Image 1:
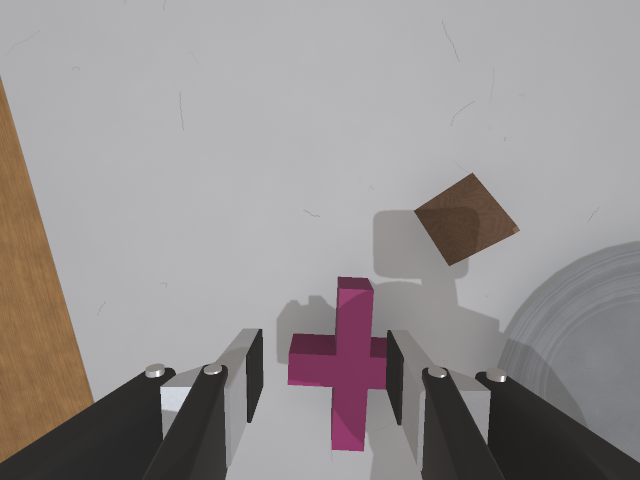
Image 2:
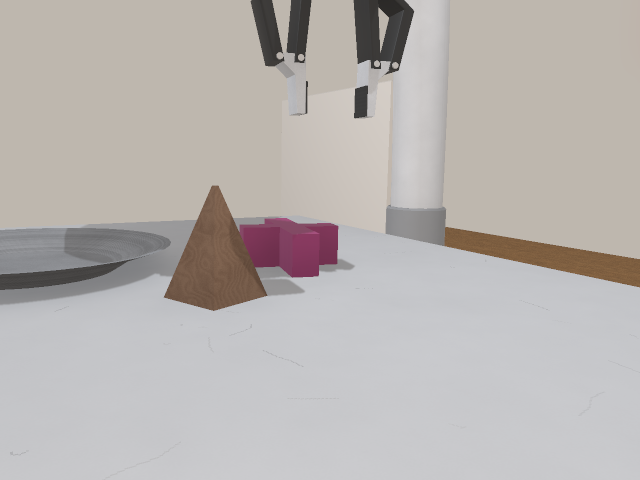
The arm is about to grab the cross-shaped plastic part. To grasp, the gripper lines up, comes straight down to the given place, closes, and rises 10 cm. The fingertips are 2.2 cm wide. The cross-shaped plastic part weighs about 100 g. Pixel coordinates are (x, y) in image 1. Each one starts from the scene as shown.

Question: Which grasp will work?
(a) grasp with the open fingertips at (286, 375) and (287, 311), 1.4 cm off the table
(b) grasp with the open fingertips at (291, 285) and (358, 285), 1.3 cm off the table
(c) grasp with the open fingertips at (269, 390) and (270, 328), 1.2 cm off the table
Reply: (a)

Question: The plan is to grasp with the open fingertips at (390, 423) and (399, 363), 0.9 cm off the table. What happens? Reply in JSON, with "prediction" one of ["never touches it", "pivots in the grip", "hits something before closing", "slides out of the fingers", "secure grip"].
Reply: {"prediction": "hits something before closing"}

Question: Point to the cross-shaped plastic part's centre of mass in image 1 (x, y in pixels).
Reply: (350, 360)

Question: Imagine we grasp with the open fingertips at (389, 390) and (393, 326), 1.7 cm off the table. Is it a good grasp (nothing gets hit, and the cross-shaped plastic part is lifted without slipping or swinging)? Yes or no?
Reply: Yes

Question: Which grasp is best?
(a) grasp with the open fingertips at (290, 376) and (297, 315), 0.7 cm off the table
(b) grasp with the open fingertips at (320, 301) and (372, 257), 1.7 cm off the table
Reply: (a)
